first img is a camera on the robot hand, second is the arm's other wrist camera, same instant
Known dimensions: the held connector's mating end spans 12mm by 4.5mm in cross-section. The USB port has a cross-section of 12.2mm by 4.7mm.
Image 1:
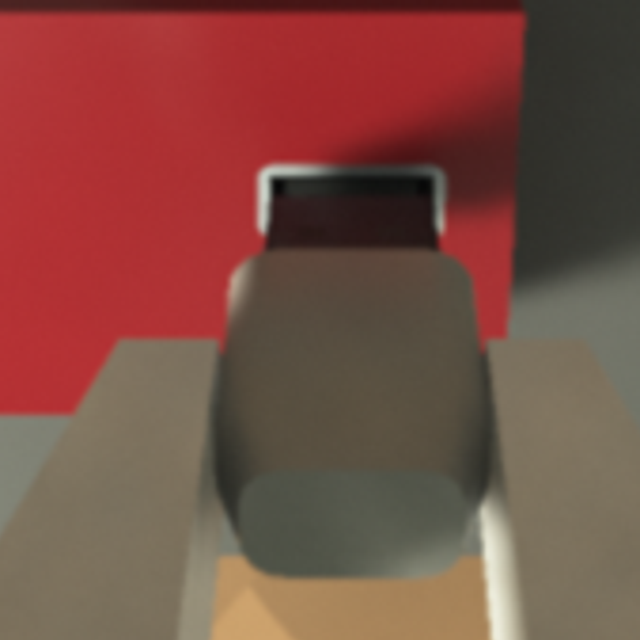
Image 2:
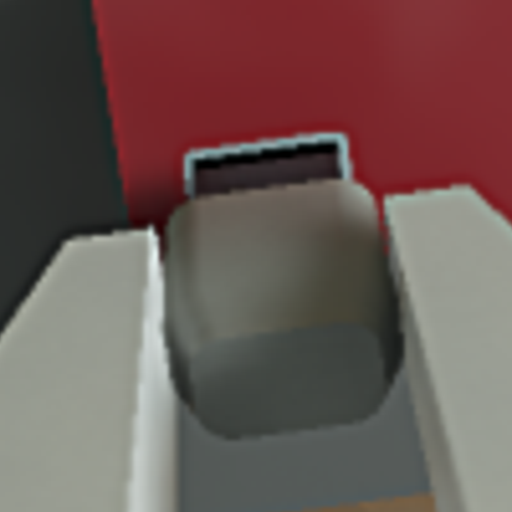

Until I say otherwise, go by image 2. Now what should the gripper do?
It's lined up and straight, so slide it straight in.
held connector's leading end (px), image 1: [351, 221]
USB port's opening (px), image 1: [351, 203]
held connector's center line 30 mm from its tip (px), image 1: [352, 474]
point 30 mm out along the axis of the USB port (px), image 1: [351, 445]
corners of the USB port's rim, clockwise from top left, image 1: [267, 174], [435, 174], [434, 231], [269, 231]
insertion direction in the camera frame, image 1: [0.00, -0.50, 0.87]
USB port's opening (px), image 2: [268, 175]
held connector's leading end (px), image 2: [268, 186]
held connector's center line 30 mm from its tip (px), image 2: [285, 350]
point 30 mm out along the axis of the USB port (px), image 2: [284, 334]
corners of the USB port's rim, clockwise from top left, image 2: [190, 158], [338, 138], [344, 191], [199, 211]
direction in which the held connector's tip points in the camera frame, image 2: [-0.05, -0.32, 0.95]
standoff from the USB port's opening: 2.6 mm
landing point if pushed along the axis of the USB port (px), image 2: [267, 174]
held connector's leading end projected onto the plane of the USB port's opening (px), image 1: [351, 204]
